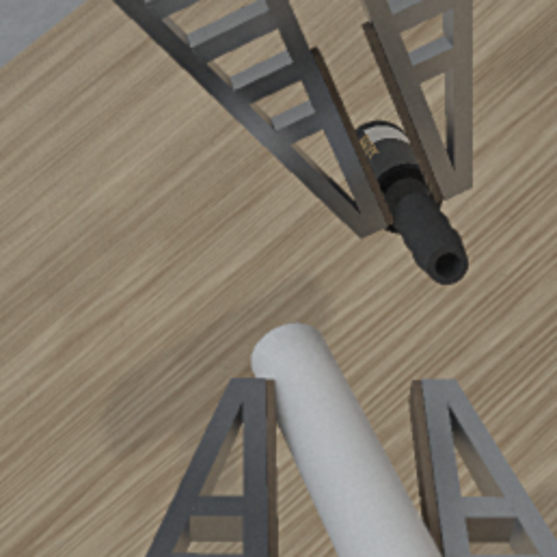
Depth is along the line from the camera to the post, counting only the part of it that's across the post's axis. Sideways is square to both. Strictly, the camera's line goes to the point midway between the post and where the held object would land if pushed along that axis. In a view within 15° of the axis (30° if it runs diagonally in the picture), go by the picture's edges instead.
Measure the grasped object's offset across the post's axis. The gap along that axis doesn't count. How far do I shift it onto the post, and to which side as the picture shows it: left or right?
23 mm to the right

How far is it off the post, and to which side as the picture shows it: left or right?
23 mm to the left

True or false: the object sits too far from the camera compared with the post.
True

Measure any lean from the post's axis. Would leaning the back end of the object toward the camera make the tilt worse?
No

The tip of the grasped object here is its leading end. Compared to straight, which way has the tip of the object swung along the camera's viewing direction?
Toward the camera

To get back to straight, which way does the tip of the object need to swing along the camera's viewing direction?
Away from the camera

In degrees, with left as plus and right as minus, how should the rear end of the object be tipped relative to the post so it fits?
+5°

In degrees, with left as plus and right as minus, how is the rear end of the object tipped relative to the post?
-5°

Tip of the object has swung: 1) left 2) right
1
